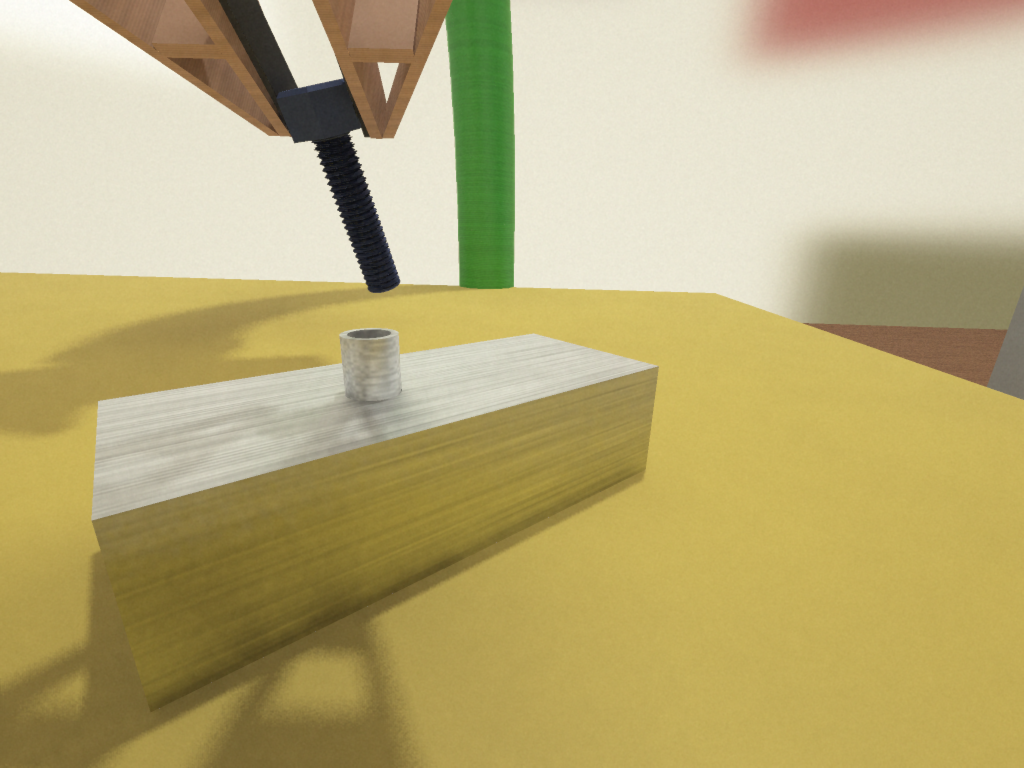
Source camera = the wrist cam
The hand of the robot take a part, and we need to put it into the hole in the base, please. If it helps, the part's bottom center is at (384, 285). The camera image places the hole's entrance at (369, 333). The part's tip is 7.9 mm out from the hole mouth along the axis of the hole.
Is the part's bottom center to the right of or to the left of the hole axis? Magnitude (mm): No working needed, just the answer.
Right, 3 mm

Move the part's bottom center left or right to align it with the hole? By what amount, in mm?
Left, 3 mm
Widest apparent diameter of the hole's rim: 44 px
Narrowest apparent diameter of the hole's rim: 9 px
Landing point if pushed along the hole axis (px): (387, 330)
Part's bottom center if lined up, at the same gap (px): (366, 287)
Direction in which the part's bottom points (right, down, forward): [0.17, 0.79, 0.59]

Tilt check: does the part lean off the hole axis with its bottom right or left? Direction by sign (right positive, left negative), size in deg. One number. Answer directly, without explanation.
16
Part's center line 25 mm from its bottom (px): (327, 125)

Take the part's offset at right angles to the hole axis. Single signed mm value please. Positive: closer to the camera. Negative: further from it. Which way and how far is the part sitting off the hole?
-2

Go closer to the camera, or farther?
Closer.
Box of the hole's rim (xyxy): [346, 329, 391, 338]

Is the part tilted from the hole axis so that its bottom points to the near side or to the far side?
Far side
